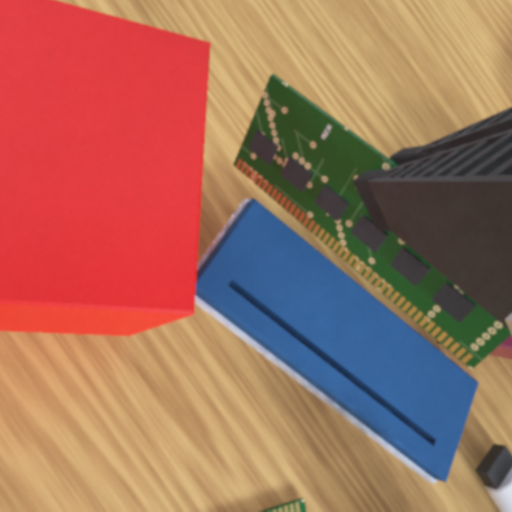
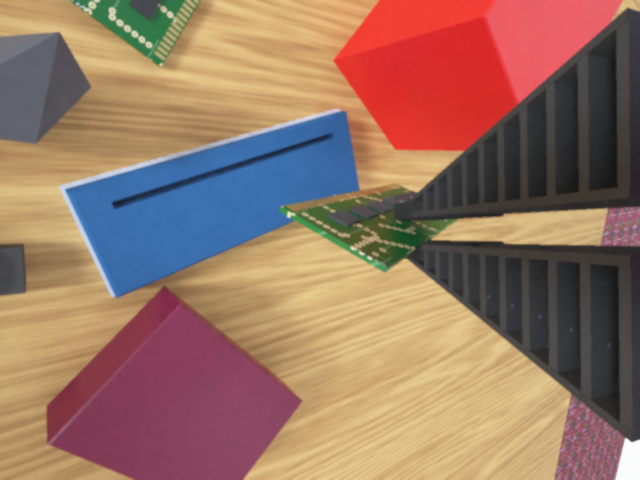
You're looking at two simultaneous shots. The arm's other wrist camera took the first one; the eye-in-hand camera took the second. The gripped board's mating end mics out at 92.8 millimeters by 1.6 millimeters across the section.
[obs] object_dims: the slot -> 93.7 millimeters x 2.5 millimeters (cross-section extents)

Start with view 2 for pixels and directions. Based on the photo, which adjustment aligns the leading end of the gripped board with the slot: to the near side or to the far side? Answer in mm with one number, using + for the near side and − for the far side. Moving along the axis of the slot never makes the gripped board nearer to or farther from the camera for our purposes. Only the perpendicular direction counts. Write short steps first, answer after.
View 2: leading end at (352, 193), slot at (240, 164)
View 1: leading end at (340, 255), slot at (336, 365)
Let g be the gap along the axis, d the offset away from view 2's camera, and s the offset downward in view 2
s ≈ 5.1 mm
In view 2 it looks 42.3 mm out along the axis: 0.41 g + 0.91 d - 0.04 s = 42.3
In view 1 it looks 2.7 mm out along the axis: 0.52 g - 0.46 d + 0.72 s = 2.7
Solving: g = 28.2 mm, d = 34.0 mm
Answer: 34.0
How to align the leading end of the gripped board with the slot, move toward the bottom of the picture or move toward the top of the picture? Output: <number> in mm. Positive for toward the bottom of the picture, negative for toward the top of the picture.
-5.1
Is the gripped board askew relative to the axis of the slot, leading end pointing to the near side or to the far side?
near side
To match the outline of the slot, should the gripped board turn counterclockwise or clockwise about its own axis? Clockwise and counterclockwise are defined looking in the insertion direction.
counterclockwise
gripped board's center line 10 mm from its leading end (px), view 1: (355, 232)
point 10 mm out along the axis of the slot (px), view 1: (352, 365)
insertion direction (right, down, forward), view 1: [-0.40, 0.30, 0.87]
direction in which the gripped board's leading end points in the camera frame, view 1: [-0.36, 0.74, 0.57]
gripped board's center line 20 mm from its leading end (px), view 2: (398, 216)
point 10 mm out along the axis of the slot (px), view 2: (252, 166)
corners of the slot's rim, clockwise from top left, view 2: (116, 200), (330, 132), (332, 138), (119, 207)
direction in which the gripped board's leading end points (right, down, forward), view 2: [-0.79, -0.46, 0.39]
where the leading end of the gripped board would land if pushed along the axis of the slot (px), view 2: (310, 186)
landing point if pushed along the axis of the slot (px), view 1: (297, 271)
